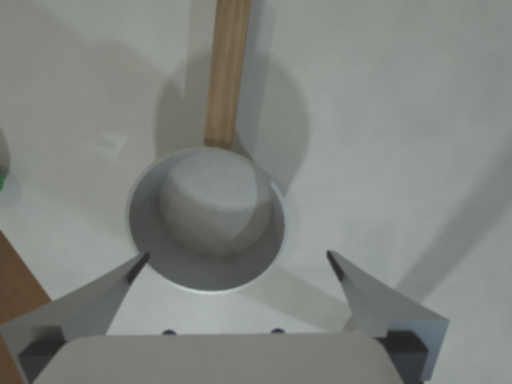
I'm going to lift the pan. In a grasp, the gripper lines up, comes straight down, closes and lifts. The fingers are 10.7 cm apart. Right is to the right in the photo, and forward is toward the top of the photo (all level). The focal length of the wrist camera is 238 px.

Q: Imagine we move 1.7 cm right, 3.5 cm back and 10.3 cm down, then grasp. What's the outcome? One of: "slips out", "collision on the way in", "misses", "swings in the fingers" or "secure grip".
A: swings in the fingers

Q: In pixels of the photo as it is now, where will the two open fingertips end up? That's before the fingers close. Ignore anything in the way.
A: [210, 227] and [311, 226]

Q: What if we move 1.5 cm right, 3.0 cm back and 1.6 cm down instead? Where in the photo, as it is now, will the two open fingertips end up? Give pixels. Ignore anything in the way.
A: [186, 278] and [336, 276]

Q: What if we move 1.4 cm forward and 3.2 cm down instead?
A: [165, 212] and [315, 210]

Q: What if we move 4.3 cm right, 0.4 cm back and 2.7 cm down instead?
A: [226, 237] and [374, 235]

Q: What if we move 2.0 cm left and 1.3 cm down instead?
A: [127, 243] and [289, 241]

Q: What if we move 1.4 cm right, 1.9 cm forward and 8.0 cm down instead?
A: [199, 185] and [317, 184]

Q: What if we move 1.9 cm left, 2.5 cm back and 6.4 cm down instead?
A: [162, 237] and [281, 236]

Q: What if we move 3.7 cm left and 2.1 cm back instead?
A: [95, 283] and [264, 282]

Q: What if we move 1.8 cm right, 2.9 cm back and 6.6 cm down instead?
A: [204, 240] and [321, 239]
